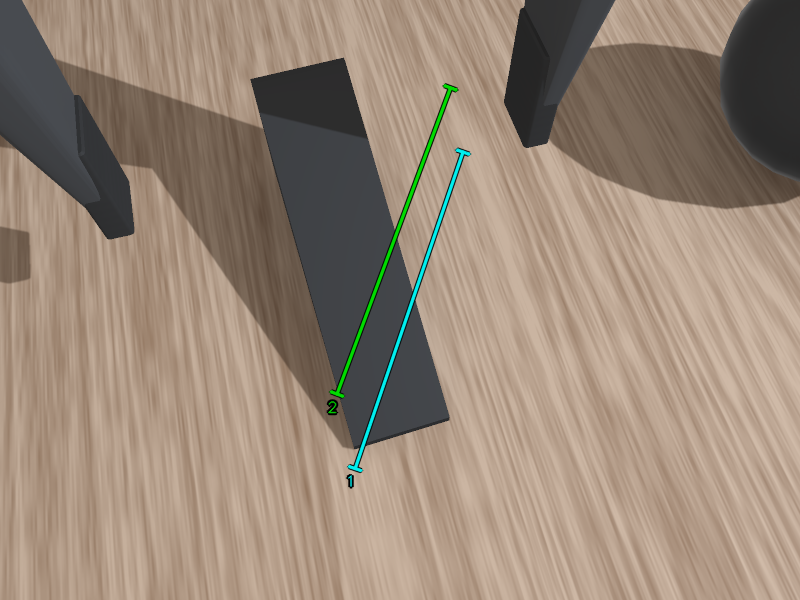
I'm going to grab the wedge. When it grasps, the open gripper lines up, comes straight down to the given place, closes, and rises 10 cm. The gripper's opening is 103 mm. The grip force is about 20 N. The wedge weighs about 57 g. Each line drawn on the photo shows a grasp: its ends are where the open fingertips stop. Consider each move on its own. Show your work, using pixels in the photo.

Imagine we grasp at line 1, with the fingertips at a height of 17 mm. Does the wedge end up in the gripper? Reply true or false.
Open fingertips: (355, 468) and (463, 152)
Way in: clear.
The fingers overlap it by 3 mm from their tips.
They meet a corner or a slope.
That's too steep for friction to hold.
Answer: false

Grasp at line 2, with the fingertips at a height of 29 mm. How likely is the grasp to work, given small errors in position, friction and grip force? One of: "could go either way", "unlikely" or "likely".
Open fingertips: (337, 394) and (450, 87)
Way in: clear.
Between the pads: nothing. They close 3 mm short of it.
Answer: unlikely
